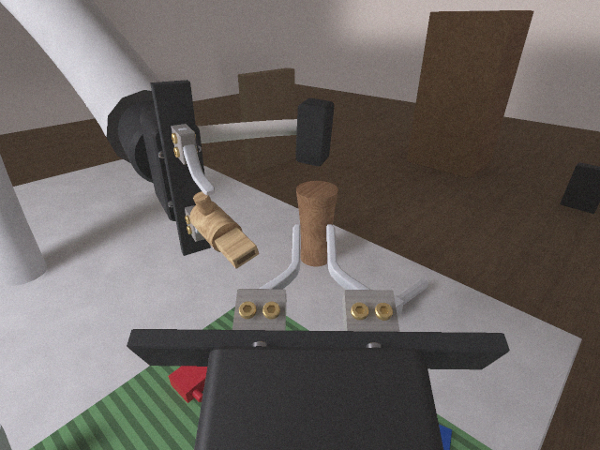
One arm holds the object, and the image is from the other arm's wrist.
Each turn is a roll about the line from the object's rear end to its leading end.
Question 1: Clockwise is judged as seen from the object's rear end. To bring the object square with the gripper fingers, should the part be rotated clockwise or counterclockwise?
Counterclockwise
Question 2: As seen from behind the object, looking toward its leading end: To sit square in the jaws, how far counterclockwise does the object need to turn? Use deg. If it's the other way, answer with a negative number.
+14.4
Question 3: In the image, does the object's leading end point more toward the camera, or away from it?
Toward
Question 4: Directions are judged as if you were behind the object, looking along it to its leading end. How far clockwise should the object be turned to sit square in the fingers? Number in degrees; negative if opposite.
-14.4
